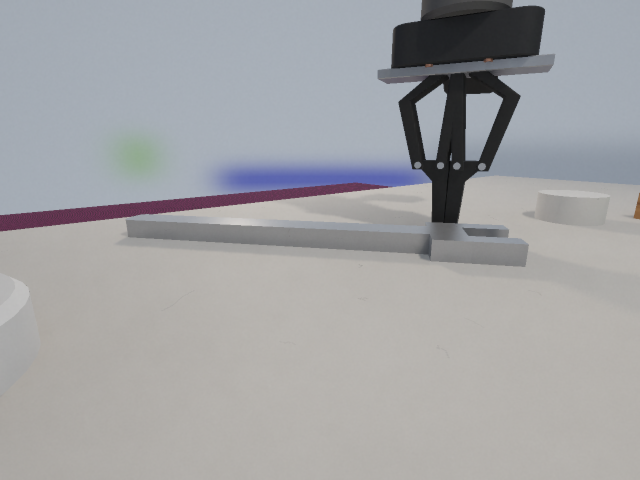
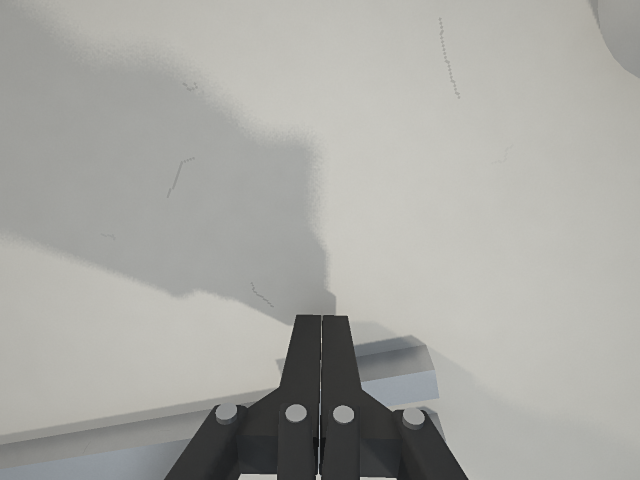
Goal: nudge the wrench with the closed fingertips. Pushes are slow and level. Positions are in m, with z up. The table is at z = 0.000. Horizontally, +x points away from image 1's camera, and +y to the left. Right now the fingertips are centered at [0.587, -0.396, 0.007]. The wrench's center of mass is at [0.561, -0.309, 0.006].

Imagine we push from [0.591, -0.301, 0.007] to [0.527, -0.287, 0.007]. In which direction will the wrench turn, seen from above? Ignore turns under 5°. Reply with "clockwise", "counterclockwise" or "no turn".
counterclockwise
